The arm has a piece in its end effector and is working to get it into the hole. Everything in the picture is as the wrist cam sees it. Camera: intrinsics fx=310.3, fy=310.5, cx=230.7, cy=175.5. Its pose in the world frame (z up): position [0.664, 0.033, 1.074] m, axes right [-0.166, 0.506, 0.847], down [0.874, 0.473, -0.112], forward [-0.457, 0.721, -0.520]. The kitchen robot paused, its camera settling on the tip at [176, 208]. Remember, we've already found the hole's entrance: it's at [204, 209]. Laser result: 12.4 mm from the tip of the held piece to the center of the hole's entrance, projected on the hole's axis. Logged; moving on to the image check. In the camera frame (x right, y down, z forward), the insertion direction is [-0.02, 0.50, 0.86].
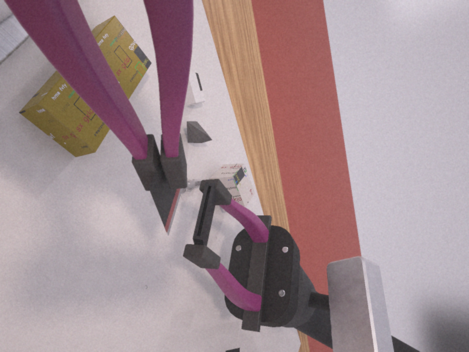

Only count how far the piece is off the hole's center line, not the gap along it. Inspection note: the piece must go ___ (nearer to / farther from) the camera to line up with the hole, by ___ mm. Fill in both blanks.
Farther from, 1.5 mm
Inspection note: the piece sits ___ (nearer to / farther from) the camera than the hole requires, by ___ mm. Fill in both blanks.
Nearer to, 1.5 mm
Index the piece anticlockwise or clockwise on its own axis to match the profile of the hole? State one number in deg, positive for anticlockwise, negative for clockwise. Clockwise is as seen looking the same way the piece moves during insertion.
0
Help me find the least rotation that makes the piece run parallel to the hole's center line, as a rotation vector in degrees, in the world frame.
[0, 1, 2]
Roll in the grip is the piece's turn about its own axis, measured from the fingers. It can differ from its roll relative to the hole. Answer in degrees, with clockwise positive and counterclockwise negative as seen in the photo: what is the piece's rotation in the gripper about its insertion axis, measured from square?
+15°
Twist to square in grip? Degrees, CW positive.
-15°
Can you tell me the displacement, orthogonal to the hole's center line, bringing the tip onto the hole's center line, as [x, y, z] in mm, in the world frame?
[-7.3, 6.4, 9.9]
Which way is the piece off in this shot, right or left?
It's off to the left.
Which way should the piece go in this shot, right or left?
It should go right.
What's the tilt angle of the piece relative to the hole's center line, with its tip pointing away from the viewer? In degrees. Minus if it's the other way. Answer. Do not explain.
-2
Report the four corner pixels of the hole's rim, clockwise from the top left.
[208, 185], [210, 185], [199, 235], [197, 235]
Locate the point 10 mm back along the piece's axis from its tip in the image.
[173, 199]
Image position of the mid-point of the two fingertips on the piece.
[166, 176]
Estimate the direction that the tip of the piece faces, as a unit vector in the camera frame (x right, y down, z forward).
[-0.02, 0.54, 0.84]
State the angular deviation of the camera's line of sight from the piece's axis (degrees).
28
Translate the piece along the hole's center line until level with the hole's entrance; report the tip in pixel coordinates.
[179, 218]
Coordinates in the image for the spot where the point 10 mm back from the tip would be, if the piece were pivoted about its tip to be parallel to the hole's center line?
[173, 199]
